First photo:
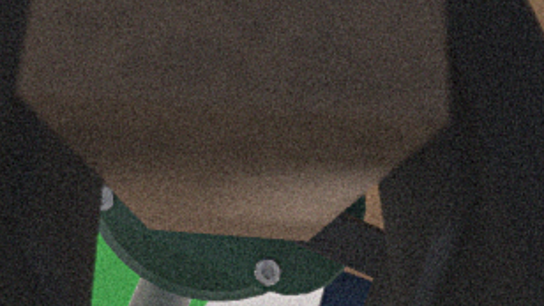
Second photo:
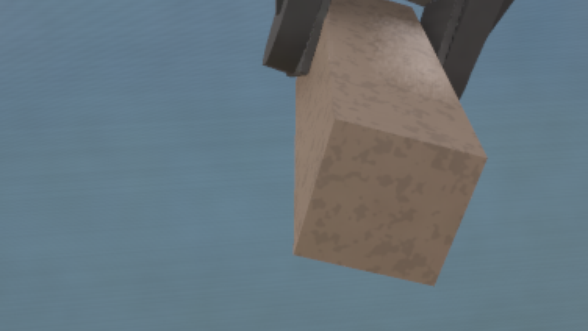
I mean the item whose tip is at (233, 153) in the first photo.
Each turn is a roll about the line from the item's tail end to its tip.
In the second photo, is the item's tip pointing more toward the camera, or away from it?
Toward
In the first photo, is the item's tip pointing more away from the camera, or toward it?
Away
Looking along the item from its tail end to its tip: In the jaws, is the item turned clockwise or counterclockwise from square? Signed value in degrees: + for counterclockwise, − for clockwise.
-5
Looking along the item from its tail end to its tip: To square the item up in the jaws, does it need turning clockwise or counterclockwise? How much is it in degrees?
Counterclockwise, 5°
